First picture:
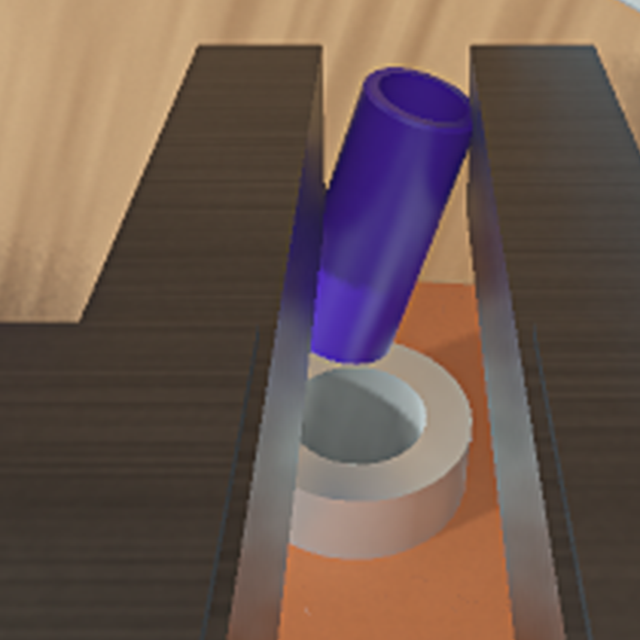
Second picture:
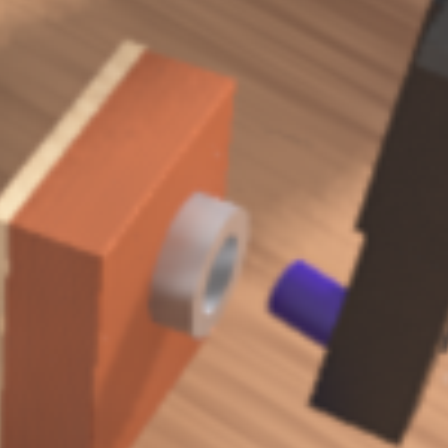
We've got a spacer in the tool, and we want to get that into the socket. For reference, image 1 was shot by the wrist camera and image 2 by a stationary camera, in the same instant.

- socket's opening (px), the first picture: (356, 413)
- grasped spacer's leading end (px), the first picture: (339, 327)
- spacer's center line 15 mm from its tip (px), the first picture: (379, 217)
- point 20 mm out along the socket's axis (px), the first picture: (365, 275)
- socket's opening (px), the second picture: (220, 273)
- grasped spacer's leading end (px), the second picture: (286, 287)
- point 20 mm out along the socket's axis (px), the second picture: (316, 308)
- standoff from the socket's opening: 12.6 mm
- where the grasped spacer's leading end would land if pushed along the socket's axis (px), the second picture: (226, 266)
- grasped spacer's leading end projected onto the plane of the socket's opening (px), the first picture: (334, 412)

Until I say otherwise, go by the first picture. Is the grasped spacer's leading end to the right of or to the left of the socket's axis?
left

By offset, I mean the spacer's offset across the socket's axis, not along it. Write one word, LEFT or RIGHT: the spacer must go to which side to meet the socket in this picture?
RIGHT

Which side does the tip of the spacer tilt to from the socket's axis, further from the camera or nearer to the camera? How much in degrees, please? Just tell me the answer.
nearer, 3°

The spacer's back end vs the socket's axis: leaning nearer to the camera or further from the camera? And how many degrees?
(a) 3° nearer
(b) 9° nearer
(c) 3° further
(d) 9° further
c

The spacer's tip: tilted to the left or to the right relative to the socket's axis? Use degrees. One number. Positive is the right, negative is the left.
-14
